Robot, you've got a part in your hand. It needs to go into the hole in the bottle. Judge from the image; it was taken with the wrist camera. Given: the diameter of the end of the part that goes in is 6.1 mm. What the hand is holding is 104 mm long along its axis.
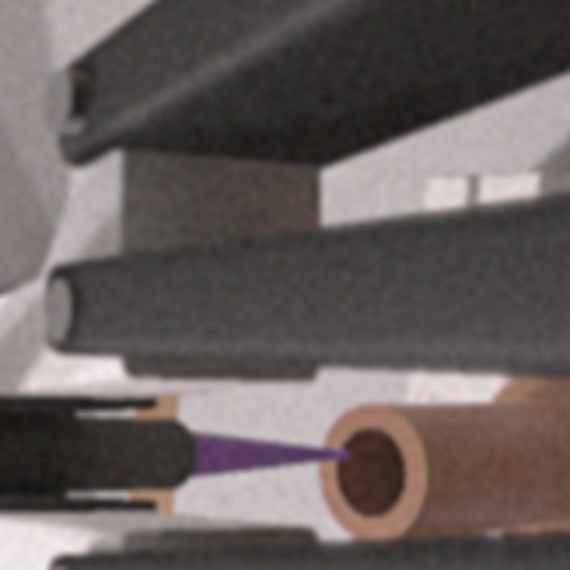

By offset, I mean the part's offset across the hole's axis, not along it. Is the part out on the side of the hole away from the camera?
No

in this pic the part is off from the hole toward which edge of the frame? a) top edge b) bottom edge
a

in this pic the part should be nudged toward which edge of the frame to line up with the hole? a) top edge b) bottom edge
b

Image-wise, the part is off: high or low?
High

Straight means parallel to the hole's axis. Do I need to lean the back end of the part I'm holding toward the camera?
No.

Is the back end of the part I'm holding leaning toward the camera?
Yes.

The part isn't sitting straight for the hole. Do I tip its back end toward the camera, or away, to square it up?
Away
